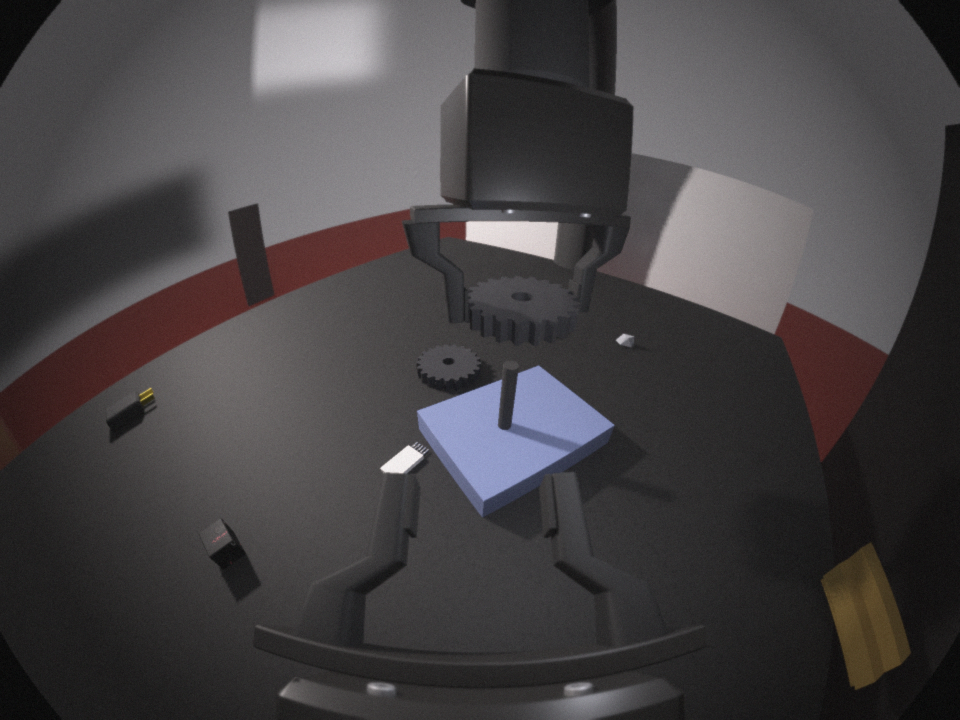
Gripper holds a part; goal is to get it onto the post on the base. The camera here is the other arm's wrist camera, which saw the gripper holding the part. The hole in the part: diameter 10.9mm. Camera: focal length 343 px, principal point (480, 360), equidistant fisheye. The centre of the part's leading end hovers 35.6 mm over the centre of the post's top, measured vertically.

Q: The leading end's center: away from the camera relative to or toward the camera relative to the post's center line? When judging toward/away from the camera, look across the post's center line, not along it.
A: Toward
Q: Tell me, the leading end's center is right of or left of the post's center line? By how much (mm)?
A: Right, 2.6 mm
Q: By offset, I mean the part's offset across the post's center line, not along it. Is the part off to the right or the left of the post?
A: It's off to the right.
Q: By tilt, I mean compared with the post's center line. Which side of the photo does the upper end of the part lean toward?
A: The left.
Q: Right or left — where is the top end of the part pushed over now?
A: It is pushed over to the left.
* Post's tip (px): (511, 365)
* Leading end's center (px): (521, 316)
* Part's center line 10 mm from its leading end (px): (522, 297)
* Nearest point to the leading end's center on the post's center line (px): (516, 308)
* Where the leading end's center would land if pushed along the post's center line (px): (514, 374)
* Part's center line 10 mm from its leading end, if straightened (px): (523, 297)
